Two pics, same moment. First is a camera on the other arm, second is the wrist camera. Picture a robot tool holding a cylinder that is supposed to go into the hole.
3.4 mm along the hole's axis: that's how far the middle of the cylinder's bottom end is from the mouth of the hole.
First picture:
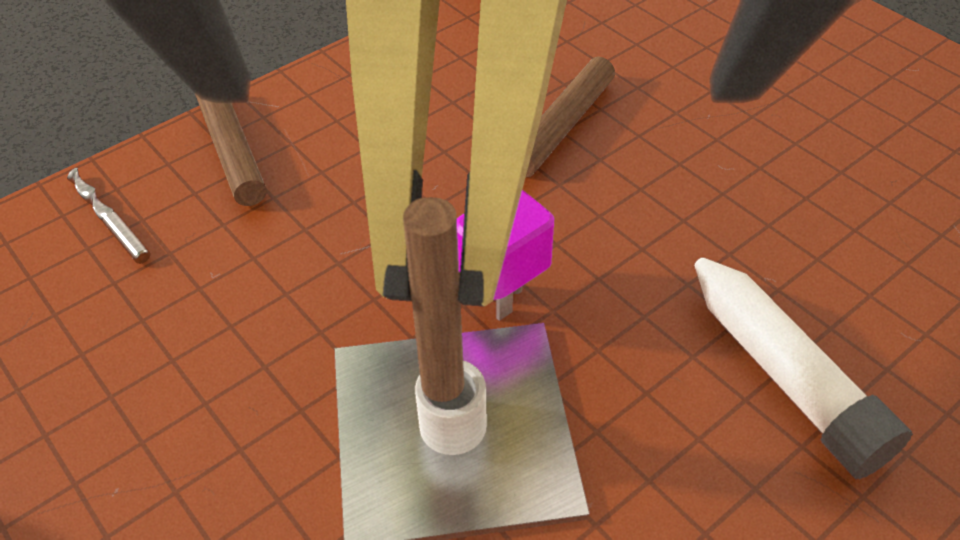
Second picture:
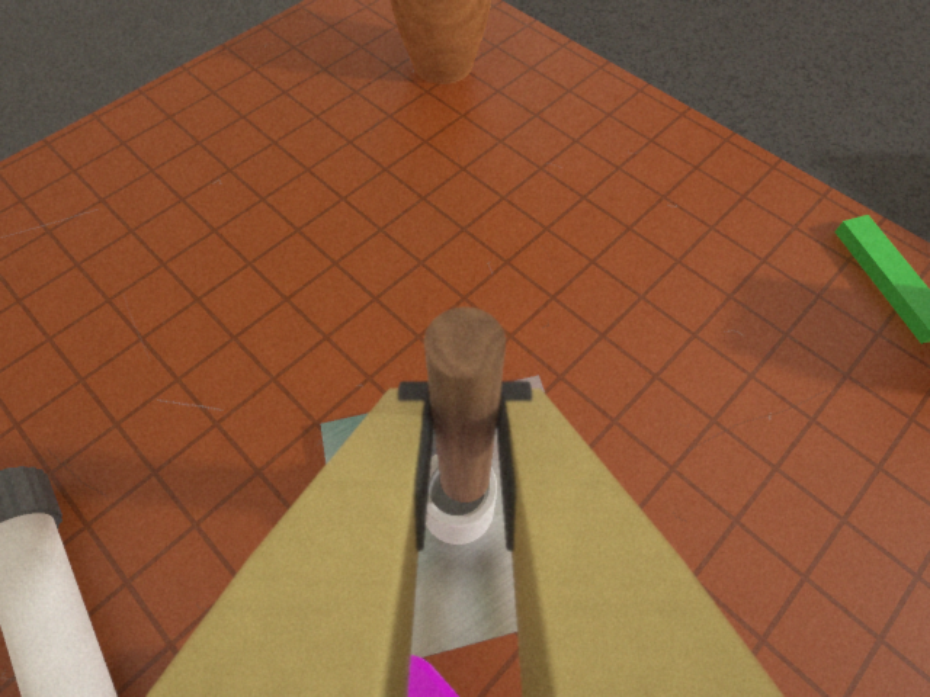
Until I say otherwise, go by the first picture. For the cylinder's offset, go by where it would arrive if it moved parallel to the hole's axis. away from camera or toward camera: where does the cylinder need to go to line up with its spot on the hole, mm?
away from camera, 0.8 mm
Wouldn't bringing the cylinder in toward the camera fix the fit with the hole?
No
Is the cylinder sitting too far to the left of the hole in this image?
Yes
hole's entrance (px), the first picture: (450,386)
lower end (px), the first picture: (442,383)
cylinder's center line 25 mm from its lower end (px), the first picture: (438,333)
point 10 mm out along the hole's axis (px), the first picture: (449,368)
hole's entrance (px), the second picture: (457,485)
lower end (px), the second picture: (464,477)
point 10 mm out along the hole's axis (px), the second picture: (456,474)
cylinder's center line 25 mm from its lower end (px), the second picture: (464,444)
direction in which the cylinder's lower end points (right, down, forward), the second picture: [0.00, 0.49, 0.87]
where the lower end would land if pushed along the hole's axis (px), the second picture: (464,481)
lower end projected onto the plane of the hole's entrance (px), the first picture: (443,389)
